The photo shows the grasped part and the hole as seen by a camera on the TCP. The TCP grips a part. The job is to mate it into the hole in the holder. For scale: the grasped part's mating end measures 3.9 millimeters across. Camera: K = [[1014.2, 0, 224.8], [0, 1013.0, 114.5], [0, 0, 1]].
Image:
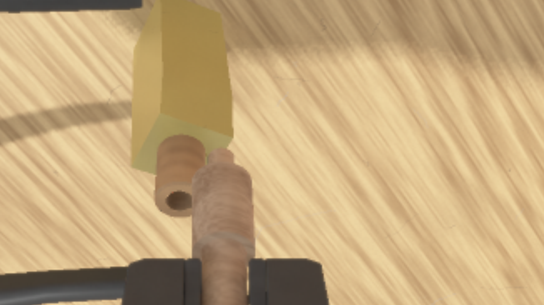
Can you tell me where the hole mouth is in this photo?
(179, 201)
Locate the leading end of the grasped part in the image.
(221, 157)
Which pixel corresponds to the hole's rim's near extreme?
(179, 191)
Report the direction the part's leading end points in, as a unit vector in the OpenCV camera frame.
[-0.02, -0.64, 0.76]
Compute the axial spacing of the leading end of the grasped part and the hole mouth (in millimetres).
7 mm
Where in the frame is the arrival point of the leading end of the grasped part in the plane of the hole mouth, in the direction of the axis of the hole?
(220, 124)
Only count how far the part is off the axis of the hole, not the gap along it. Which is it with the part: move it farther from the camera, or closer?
Move it farther from the camera, 16 mm.
